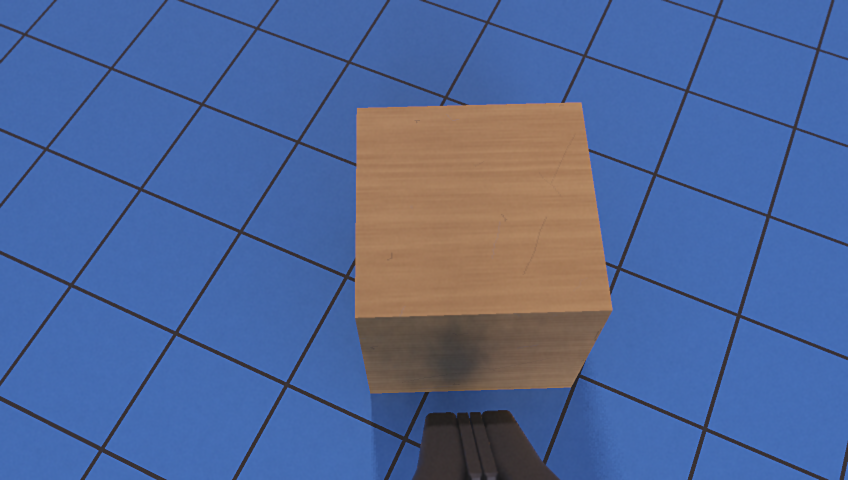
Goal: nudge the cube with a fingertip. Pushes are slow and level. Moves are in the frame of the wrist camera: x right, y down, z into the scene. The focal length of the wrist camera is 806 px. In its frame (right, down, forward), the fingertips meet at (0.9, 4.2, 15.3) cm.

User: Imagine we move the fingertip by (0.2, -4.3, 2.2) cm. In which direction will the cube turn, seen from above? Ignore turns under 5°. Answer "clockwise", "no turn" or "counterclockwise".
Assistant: no turn

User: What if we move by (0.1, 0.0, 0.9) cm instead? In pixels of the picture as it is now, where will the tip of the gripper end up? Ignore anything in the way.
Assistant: (470, 450)

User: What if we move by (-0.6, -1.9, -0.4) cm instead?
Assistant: (436, 369)

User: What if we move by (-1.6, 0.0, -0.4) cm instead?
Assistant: (383, 468)

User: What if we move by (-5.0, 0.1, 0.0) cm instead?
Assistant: (204, 469)
